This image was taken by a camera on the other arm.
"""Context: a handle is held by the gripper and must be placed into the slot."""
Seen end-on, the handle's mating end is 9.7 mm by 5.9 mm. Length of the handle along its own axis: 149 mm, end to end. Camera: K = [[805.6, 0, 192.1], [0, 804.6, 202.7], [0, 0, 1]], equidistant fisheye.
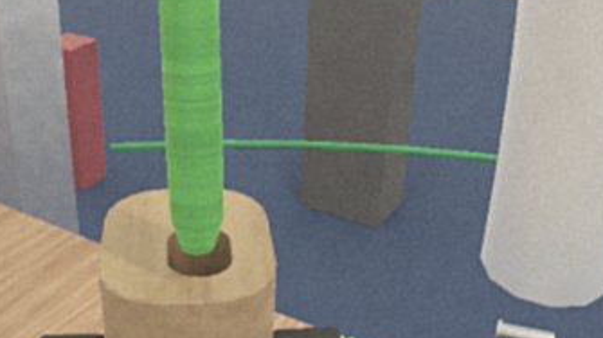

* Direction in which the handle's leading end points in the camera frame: [0.04, 0.93, 0.38]

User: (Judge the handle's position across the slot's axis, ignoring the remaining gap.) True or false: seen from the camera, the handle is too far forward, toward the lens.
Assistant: True

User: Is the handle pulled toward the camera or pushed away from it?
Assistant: pulled
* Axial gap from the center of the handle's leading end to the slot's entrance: 2.9 mm
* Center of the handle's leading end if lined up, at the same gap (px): (198, 229)

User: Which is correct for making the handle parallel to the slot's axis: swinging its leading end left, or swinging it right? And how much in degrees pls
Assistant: Left, 1°
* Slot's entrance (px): (199, 250)

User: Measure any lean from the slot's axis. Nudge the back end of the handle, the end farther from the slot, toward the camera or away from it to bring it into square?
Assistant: Toward the camera
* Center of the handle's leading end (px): (197, 243)
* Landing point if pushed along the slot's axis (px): (197, 264)
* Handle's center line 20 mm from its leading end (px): (190, 69)
